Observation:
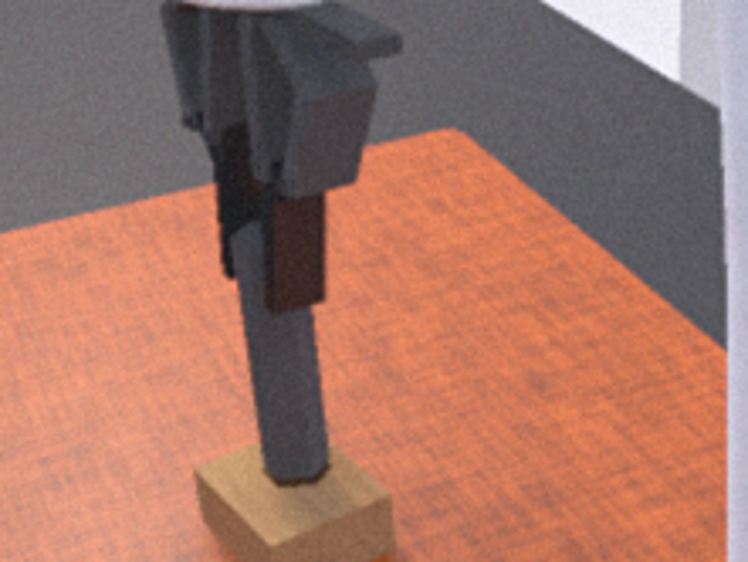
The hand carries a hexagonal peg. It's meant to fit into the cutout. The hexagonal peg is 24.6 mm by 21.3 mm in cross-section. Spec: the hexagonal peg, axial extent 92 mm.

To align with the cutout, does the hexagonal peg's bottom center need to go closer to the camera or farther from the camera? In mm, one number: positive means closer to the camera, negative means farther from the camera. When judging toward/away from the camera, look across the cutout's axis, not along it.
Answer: 0.0

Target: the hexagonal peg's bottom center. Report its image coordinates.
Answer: (296, 460)

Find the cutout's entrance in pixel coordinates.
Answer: (297, 467)

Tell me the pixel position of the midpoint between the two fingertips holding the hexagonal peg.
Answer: (273, 287)

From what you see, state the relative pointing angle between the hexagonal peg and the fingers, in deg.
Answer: 5

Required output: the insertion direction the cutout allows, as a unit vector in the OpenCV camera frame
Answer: [0.05, 0.80, 0.60]

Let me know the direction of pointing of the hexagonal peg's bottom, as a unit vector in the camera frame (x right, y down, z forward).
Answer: [0.04, 0.79, 0.61]

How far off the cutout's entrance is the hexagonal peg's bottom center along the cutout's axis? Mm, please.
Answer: 2.9 mm

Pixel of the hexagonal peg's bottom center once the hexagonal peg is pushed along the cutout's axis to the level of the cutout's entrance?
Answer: (297, 467)

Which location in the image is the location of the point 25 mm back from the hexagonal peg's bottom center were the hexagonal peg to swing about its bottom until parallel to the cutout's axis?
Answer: (289, 403)
